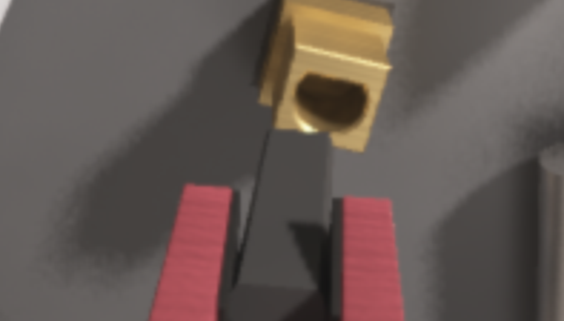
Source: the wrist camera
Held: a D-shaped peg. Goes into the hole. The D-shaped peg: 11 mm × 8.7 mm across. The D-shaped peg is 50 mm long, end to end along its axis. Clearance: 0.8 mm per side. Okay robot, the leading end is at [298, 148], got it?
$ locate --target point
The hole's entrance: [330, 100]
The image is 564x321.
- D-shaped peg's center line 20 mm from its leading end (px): [291, 201]
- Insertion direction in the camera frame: [0.00, -0.30, 0.95]
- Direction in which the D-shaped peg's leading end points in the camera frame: [0.07, -0.26, 0.96]
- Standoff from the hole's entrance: 18 mm
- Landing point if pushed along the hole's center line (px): [296, 104]
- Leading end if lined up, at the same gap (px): [336, 144]
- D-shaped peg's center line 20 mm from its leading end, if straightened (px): [301, 207]

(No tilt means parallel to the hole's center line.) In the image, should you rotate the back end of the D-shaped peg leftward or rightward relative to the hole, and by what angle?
Rightward, 4°

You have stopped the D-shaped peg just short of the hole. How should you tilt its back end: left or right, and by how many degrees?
Right, 4°

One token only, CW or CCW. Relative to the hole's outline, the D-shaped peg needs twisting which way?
CW

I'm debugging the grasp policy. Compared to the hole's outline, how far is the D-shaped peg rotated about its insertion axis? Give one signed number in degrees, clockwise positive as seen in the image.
-11°

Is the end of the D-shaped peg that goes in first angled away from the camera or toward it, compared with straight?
away

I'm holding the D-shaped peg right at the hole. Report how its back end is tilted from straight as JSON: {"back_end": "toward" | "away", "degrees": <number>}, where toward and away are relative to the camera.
{"back_end": "toward", "degrees": 3}
